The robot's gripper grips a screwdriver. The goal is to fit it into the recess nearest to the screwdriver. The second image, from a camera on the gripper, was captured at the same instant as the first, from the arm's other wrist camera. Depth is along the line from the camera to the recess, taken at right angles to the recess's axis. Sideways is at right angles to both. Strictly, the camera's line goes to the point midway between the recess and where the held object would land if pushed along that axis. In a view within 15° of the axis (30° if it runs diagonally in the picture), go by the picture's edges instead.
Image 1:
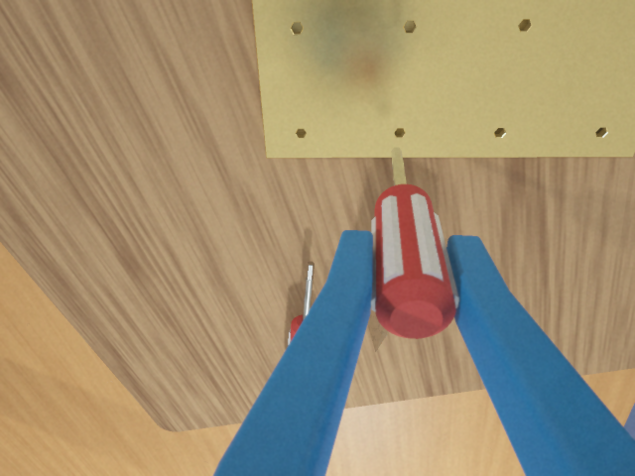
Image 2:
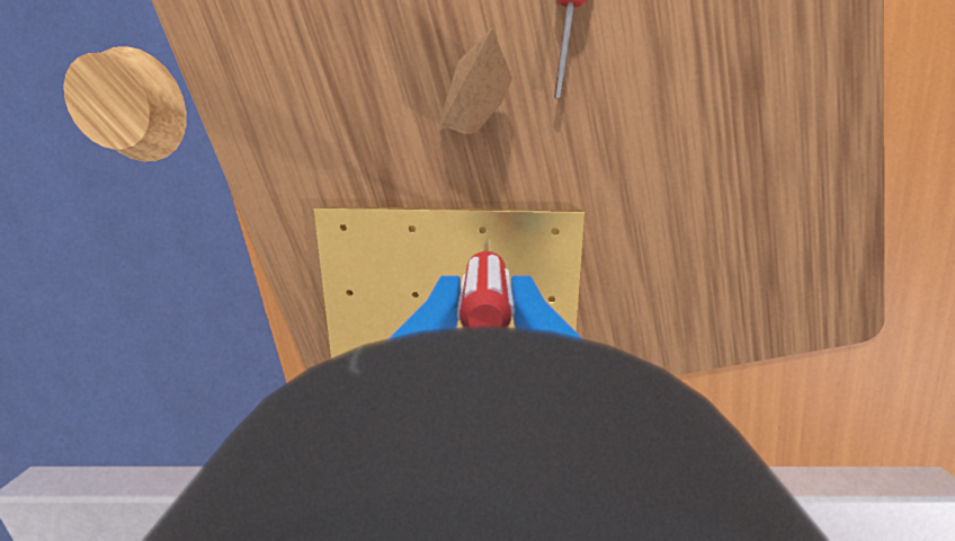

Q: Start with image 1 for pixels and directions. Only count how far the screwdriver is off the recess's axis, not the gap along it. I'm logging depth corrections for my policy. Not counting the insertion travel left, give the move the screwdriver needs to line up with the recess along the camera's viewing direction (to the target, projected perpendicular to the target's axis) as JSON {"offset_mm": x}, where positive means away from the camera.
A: {"offset_mm": 3.1}

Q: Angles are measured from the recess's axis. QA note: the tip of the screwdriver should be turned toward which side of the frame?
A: Left

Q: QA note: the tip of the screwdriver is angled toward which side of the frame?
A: Right

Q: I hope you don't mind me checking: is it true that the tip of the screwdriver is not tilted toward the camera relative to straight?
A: Yes

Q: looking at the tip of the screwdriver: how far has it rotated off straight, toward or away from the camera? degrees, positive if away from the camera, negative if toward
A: +4.4°

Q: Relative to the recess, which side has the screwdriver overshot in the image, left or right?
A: Left

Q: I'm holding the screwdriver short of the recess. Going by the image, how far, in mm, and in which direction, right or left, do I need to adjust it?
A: 3.2 mm, right
